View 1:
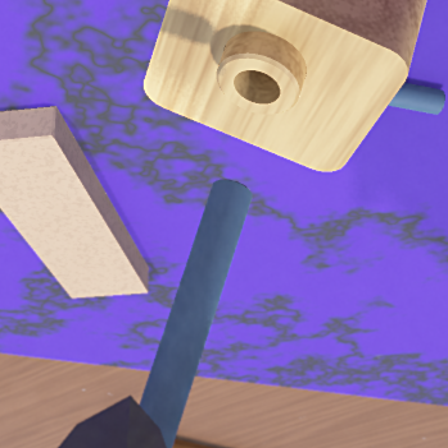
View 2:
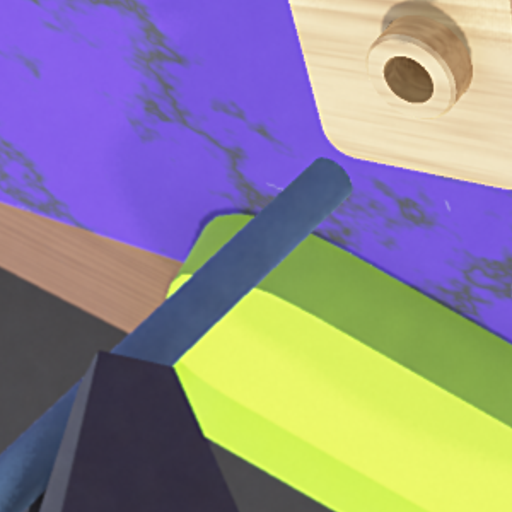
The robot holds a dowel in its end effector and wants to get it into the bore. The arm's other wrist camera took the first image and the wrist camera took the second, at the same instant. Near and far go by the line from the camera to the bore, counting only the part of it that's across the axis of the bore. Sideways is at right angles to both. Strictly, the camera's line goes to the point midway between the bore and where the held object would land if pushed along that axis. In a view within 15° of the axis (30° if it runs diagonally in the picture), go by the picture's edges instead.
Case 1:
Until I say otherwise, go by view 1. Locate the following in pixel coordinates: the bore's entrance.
(256, 87)

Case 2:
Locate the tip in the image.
(233, 189)

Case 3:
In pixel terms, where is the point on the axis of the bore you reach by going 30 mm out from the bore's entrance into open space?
(187, 299)

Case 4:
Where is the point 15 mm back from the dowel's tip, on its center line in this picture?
(194, 306)

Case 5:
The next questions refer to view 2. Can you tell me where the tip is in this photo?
(333, 176)

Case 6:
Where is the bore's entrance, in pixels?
(408, 80)

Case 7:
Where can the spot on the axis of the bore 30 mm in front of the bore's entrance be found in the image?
(242, 270)

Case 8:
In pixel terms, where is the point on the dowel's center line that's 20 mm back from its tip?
(196, 306)

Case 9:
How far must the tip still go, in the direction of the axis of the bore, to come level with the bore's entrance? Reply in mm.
14.6 mm

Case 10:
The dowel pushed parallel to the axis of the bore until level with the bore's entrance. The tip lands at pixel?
(409, 88)

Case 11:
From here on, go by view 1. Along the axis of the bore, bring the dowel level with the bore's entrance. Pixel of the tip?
(264, 91)

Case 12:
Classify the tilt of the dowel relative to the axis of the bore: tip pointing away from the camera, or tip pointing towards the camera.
Towards

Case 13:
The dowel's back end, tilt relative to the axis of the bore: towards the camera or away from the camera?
Away

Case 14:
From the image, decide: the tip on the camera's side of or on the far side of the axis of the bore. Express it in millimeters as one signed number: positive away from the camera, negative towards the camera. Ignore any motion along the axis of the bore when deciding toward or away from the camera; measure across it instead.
0.2

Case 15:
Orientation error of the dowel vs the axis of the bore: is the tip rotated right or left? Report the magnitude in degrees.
0°
